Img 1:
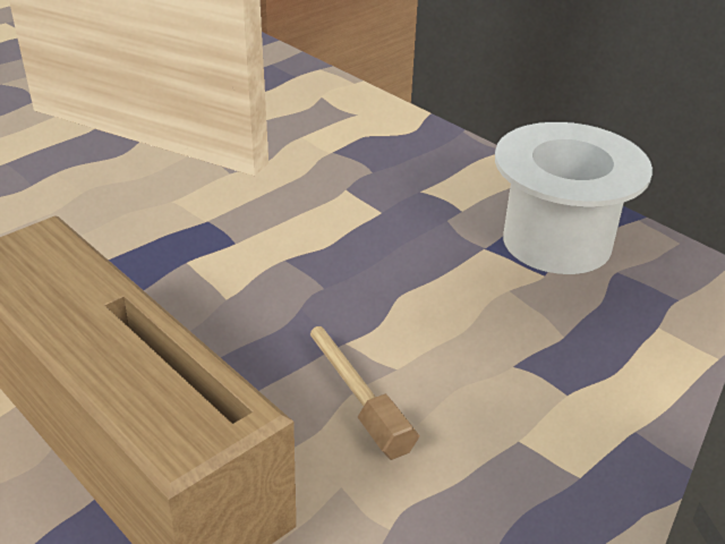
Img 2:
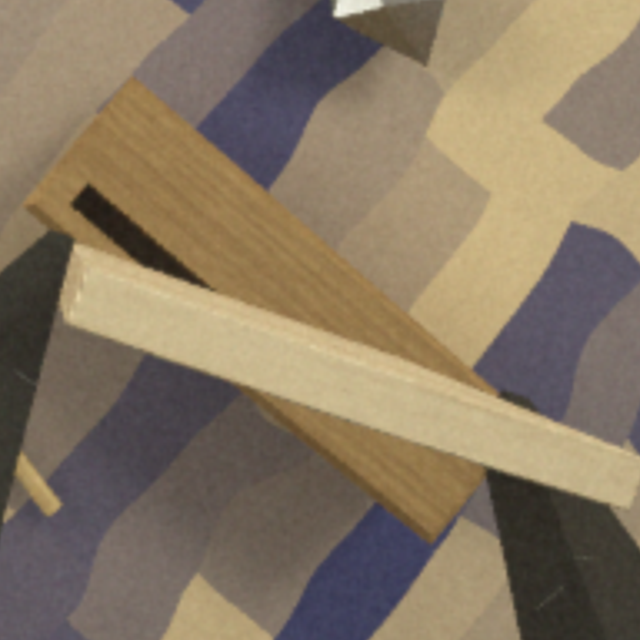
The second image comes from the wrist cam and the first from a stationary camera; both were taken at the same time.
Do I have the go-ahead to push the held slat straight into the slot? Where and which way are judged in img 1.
Not yet. Roll the held slat 20 degrees clockwise, as seen from its tail end. Then slide it straight in.
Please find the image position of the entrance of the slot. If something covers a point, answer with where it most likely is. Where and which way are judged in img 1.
[173, 354]
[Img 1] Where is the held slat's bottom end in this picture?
[146, 136]
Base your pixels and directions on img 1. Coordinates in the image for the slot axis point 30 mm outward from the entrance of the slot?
[160, 249]
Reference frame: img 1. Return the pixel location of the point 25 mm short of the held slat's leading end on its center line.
[128, 13]
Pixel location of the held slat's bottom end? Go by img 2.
[228, 315]
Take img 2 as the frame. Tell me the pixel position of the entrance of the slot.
[186, 285]
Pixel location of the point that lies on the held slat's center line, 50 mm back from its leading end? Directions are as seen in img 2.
[299, 356]
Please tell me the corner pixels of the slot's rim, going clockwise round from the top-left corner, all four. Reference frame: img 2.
[88, 182], [300, 363], [282, 385], [69, 205]
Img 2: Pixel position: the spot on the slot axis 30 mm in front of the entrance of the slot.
[206, 299]
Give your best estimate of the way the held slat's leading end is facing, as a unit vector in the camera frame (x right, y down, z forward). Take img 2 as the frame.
[-0.16, 0.00, 0.99]
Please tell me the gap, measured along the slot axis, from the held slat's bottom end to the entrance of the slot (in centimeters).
5.72 cm
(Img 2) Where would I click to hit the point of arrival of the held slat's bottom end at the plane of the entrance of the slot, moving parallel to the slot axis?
[185, 285]
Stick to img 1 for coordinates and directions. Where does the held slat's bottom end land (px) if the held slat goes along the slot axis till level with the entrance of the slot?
[174, 354]
